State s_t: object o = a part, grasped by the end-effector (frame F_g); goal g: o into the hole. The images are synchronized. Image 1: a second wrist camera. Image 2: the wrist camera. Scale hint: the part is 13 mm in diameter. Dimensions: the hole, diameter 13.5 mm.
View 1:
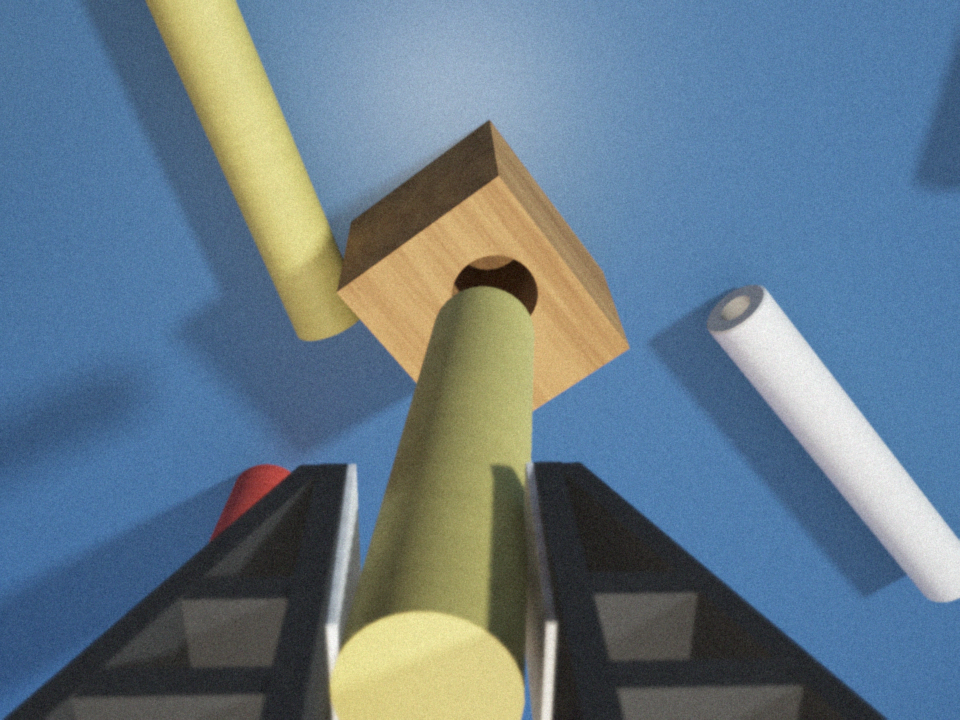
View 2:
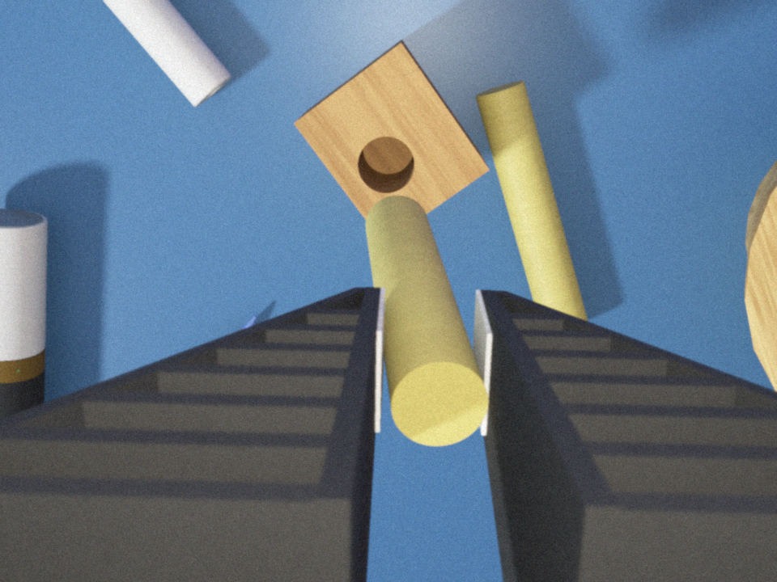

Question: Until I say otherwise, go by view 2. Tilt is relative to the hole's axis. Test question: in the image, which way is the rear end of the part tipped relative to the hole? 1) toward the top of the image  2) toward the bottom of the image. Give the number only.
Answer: 2
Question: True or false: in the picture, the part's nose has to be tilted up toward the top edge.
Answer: False
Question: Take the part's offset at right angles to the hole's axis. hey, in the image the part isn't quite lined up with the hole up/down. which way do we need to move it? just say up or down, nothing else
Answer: up
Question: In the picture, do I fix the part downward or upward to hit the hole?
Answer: Fix it upward in the picture.
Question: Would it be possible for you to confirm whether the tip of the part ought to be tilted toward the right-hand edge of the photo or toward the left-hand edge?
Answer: It ought to be tilted toward the right-hand edge.
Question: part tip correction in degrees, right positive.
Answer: 5.1
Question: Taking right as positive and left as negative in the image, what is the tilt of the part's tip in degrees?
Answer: -5.1°
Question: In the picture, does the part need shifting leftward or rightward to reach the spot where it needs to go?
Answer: It needs shifting leftward.
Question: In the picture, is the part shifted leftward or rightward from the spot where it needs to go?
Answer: It's shifted rightward.
